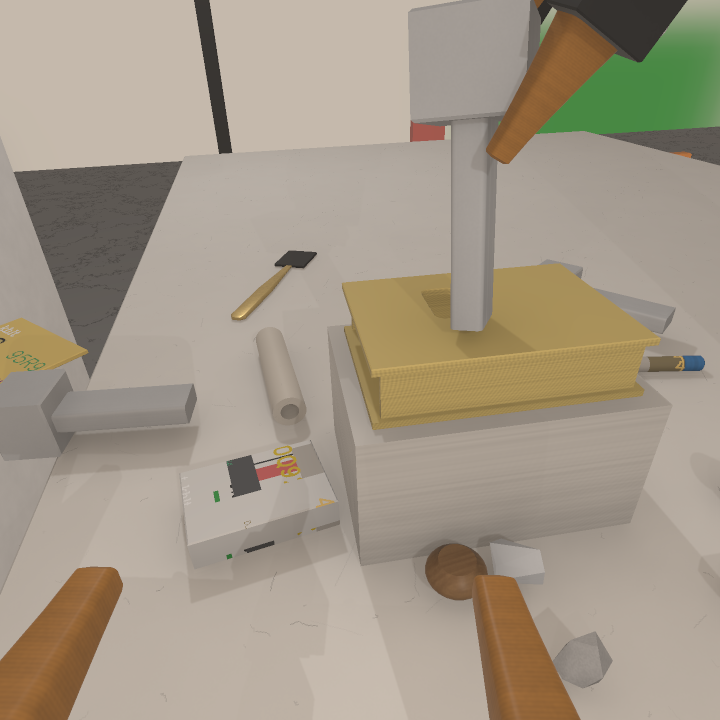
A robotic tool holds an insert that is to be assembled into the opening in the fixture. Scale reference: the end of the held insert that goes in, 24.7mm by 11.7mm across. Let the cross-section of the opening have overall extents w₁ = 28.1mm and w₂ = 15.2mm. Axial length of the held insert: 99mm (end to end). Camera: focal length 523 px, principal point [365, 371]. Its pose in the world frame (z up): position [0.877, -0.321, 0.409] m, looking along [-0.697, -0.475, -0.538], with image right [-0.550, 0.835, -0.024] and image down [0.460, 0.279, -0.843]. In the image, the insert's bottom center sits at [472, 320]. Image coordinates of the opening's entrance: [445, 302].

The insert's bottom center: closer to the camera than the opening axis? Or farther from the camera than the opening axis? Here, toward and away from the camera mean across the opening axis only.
closer
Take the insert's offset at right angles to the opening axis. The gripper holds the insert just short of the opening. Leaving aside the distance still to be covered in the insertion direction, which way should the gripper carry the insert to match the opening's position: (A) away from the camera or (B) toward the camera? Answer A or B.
A
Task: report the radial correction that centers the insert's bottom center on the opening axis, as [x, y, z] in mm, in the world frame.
[-16.1, -18.7, 0.0]
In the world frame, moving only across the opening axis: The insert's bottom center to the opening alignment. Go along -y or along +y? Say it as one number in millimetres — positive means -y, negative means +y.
19
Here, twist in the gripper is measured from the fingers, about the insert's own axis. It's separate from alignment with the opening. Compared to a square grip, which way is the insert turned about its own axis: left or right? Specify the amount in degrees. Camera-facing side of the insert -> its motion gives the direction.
left, 31 degrees
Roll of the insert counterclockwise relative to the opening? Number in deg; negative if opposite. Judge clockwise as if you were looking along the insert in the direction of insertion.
-31
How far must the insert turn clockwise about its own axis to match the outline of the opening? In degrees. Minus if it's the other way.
-31
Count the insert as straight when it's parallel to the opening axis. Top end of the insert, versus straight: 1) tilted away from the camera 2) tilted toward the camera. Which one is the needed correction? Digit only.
2
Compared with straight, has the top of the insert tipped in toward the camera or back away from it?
It has tipped 10 degrees back away from the camera.
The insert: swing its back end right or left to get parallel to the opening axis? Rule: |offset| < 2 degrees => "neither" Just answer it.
right
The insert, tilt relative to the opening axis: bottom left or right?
right
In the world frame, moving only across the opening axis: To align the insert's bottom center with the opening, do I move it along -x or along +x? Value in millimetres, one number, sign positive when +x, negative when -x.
-16
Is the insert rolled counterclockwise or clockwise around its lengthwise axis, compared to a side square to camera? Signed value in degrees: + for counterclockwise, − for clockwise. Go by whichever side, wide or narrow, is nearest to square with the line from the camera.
-11
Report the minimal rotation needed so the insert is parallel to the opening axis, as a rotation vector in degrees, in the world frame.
[-7, 8, 0]
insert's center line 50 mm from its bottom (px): [474, 180]
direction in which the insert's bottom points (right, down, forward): [0.06, 0.93, 0.38]
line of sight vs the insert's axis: 73 degrees
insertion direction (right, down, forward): [0.02, 0.84, 0.54]
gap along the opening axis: 3 mm
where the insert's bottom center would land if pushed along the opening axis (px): [471, 328]
